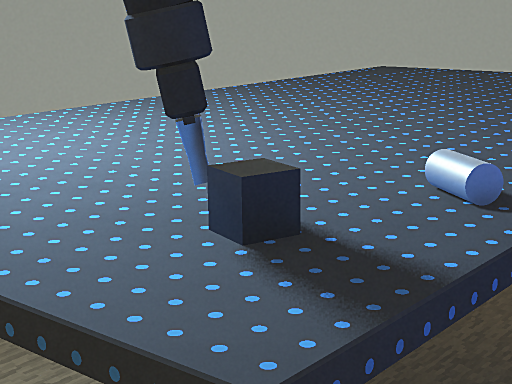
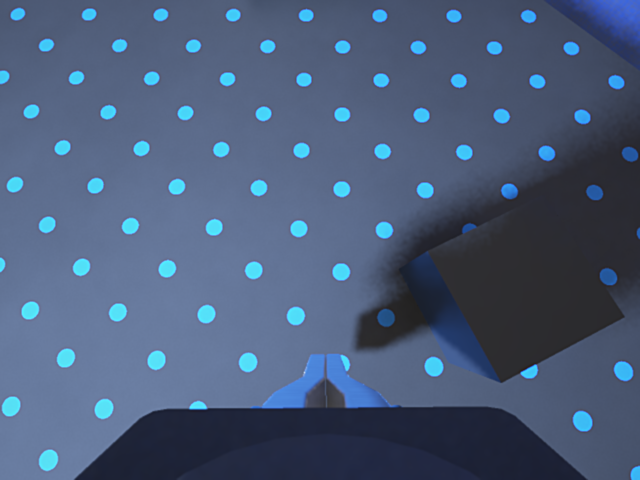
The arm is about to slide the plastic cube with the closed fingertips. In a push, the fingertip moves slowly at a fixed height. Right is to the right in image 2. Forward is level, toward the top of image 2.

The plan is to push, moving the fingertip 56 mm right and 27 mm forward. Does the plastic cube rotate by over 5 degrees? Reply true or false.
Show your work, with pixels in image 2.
The push goes from (325, 372) to (453, 307).
In image 2, it goes mostly right.
The center of mass is at (490, 288).
The push's line passes through the center of mass.
Pushing right, through the center of mass, slides it with almost no turn.
Answer: false

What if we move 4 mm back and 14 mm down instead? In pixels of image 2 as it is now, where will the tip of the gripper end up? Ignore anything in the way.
(325, 376)
